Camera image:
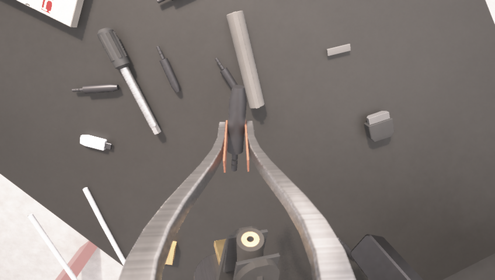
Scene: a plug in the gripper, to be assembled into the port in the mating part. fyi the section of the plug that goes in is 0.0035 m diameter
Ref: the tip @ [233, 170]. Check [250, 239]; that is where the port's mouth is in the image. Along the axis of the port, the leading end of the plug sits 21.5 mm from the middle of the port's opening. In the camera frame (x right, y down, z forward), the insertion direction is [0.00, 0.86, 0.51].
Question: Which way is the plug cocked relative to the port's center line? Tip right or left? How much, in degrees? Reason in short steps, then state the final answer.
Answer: Tip at [233, 170]
50 mm back along its center line: [238, 88]
If it were straight, that would be at [231, 88]
The difference has a component of 6.9 px right
At about 2.04 px/mm, that's 6.9 / 2.04 = 3.4 mm
Its back end leans asin(3.4 / 50) = 4° that way, so its tip points left
=> left, 4 degrees
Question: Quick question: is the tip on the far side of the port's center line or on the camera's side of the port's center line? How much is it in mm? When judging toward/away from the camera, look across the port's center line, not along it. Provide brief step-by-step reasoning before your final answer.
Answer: Tip at [233, 170], port at [250, 239]
Gap along the axis ≈ 21.5 mm
Pushed straight in, it lands at [234, 197]
Its miss has a component of 41.3 px away from the camera
Scale that way ≈ 1.32 px/mm
Offset = 41.3 / 1.32 = 31.3 mm
=> far side, 31.3 mm
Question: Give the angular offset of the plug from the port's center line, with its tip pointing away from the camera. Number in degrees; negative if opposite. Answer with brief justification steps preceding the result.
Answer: If it were straight, the plug would be seen about 53° from end-on
It's seen about 53° from end-on
Its back end leans 53 - 53 = 0°
=> 0
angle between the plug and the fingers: 90 degrees
